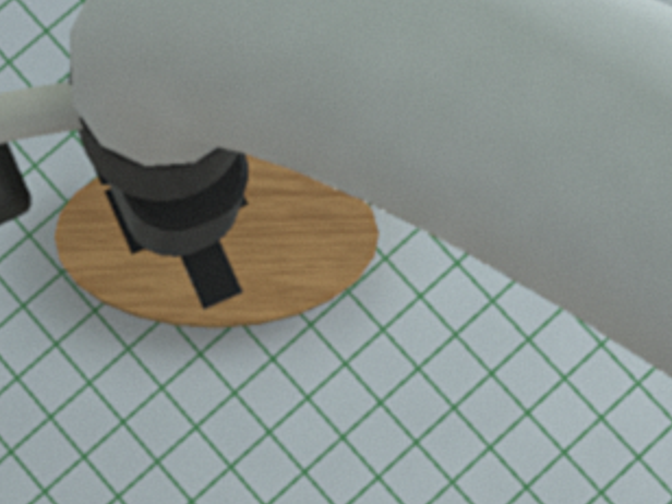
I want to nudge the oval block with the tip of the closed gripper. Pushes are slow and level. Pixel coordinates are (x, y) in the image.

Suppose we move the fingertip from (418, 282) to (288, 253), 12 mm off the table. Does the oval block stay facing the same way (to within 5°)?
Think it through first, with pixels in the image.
In the image, it goes mostly left.
The center of mass is at (215, 237).
The push's line passes through the center of mass.
Pushing left, through the center of mass, slides it with almost no turn.
Answer: Yes
